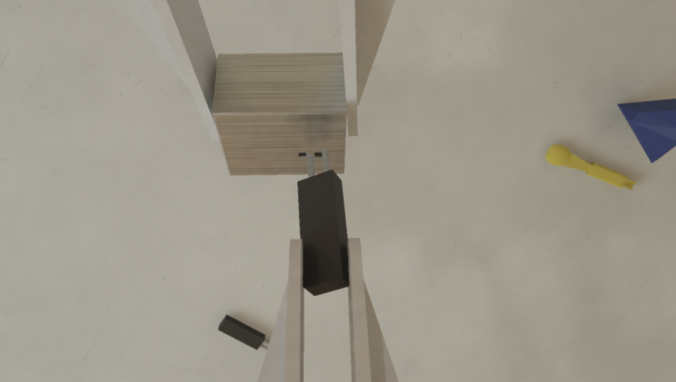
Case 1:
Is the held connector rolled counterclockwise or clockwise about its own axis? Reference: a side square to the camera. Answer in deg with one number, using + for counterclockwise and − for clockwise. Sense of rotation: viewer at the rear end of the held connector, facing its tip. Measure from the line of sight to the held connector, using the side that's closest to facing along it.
24

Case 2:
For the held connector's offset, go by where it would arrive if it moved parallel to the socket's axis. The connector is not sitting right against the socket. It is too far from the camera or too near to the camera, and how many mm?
Too near to the camera, by 4 mm.

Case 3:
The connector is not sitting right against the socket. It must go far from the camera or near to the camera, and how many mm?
Far from the camera, by 4 mm.

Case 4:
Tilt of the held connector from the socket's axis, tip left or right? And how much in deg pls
left, 3°

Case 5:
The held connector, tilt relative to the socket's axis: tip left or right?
left

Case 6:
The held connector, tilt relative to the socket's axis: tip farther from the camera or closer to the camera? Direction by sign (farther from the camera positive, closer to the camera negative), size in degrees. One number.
6

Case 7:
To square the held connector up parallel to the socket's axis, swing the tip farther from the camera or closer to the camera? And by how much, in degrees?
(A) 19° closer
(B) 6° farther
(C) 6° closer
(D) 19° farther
C

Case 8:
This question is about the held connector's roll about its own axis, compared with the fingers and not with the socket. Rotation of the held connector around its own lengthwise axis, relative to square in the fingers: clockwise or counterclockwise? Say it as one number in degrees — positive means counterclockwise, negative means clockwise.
26

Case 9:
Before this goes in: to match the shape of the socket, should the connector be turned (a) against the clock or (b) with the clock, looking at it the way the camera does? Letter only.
b

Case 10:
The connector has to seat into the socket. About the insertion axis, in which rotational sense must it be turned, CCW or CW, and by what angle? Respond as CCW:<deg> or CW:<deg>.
CW:25

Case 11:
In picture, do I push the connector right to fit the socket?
No

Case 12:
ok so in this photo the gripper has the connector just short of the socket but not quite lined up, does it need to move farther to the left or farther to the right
farther to the left

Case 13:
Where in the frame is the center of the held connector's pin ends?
[317, 152]

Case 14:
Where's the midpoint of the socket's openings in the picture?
[310, 155]

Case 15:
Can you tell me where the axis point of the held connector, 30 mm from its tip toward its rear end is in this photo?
[327, 279]

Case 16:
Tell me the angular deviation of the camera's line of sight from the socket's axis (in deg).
56°

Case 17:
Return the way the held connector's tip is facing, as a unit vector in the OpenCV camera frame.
[-0.08, -0.81, 0.58]

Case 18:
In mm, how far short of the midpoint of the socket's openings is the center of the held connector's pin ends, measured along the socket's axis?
2 mm

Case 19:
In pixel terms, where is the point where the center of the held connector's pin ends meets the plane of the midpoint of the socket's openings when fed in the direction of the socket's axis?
[317, 145]
